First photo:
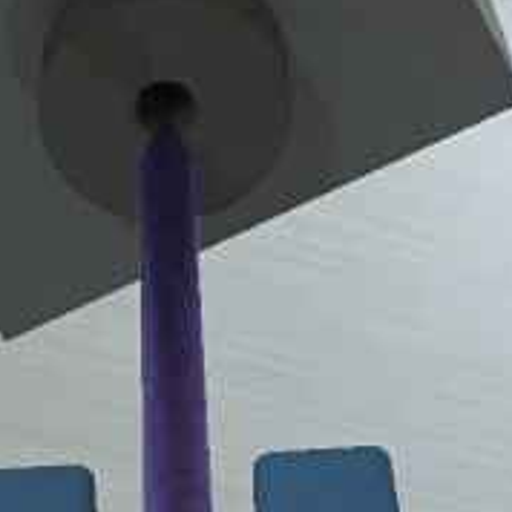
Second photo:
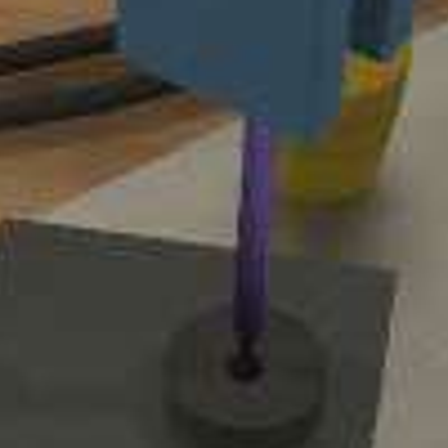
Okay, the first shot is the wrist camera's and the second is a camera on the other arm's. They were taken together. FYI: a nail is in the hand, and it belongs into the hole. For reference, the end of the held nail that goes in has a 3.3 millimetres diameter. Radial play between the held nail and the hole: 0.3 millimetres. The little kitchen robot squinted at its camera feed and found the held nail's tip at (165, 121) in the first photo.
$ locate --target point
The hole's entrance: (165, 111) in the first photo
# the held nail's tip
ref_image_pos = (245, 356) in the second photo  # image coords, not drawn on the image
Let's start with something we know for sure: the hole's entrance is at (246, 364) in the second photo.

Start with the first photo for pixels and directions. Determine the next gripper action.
It's lined up and straight, so push it straight in.
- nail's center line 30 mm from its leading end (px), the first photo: (176, 459)
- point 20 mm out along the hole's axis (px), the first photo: (170, 312)
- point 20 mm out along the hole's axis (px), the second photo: (255, 228)
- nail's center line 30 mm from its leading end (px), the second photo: (261, 141)
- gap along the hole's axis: 1.3 mm
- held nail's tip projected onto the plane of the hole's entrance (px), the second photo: (244, 364)
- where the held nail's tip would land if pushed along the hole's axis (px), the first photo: (164, 110)
